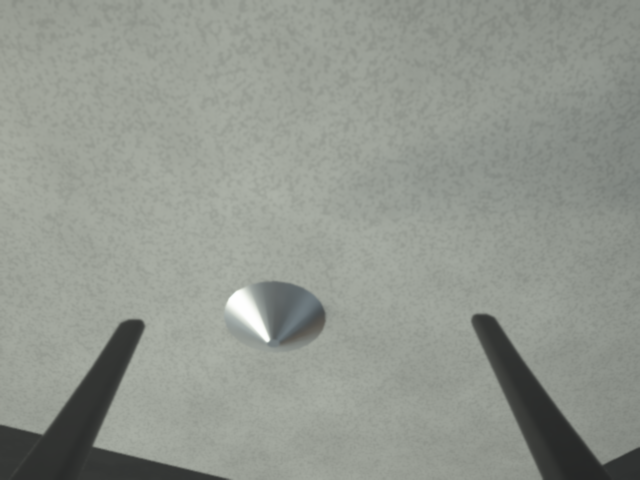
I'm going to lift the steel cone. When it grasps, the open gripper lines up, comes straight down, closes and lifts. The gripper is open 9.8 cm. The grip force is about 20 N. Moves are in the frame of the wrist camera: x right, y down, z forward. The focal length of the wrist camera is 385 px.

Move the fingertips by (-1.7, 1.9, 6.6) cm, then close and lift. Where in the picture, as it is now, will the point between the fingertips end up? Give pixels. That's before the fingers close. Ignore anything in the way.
(276, 332)

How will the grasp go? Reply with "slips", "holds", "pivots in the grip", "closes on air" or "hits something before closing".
slips
